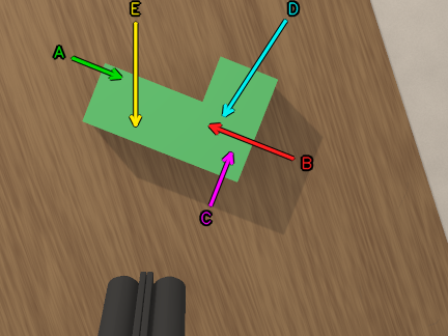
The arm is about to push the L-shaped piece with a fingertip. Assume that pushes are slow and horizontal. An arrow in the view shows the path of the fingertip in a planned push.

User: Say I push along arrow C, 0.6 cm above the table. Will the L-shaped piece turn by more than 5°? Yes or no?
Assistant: Yes
